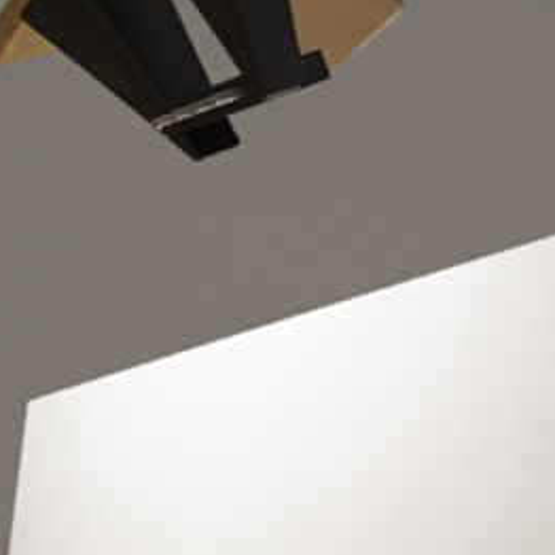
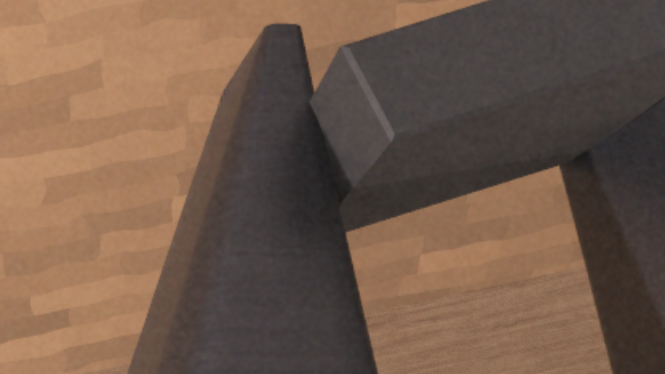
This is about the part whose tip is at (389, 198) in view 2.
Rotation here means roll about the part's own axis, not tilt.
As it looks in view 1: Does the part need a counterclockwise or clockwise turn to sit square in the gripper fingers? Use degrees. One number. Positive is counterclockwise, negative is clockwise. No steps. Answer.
17

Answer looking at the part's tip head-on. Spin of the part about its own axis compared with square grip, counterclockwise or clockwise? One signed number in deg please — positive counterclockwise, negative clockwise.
-17
